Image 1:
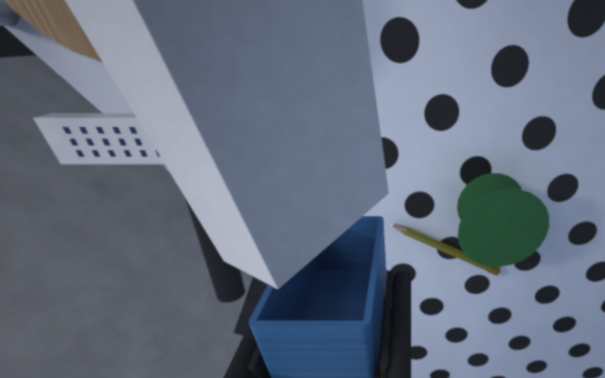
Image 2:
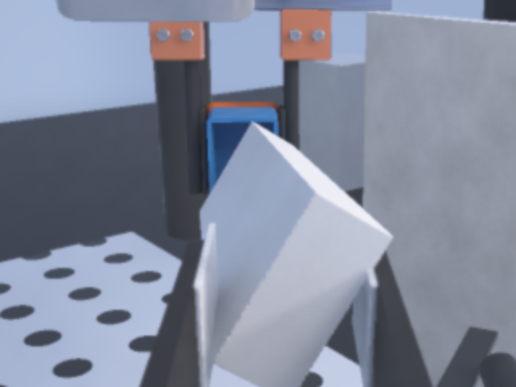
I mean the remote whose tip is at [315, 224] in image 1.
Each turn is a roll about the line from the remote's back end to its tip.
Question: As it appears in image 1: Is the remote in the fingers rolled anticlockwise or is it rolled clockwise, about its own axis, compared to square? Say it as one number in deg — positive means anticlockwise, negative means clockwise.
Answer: -31.2
